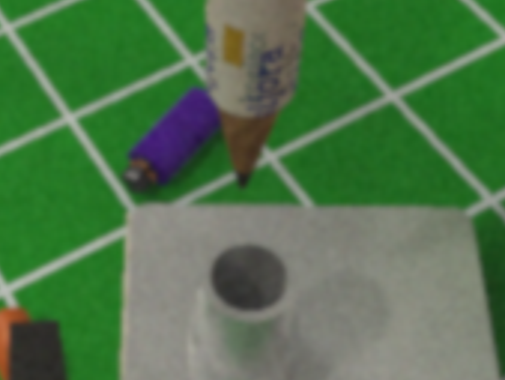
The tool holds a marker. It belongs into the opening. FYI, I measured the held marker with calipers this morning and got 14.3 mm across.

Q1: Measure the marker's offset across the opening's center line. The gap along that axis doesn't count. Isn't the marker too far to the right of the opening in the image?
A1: No
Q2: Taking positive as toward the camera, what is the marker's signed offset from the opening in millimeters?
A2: -5.2 mm
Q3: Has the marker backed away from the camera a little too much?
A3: Yes
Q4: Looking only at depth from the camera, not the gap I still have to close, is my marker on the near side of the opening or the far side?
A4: It's on the far side.
